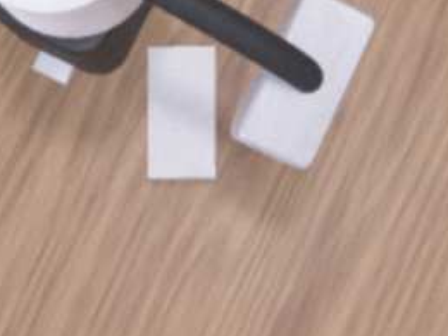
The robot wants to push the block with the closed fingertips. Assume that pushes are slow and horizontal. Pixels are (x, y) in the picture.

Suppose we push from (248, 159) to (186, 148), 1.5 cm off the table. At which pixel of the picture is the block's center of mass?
(182, 114)

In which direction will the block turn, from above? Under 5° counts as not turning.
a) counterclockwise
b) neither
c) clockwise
c
